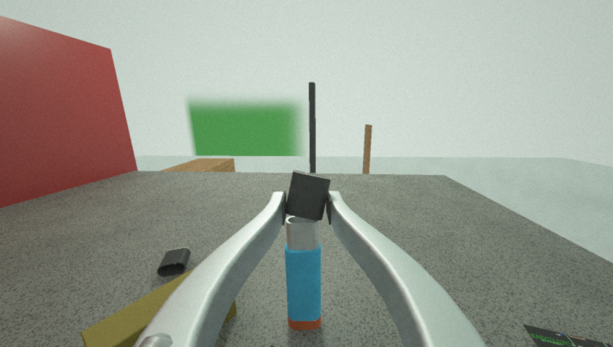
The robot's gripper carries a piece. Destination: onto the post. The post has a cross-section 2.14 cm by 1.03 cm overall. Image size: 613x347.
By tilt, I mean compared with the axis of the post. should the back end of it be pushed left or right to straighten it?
left
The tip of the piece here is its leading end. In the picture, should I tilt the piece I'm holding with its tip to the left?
No
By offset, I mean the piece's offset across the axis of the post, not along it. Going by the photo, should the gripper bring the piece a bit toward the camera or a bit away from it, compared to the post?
A bit away from the camera, 3.0 mm.
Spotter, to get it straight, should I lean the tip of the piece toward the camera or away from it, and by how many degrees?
Away from the camera, 12°
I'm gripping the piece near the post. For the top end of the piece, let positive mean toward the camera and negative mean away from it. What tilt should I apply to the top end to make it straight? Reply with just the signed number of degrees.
12
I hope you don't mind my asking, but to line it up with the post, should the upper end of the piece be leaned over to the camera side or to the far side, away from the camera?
Camera side
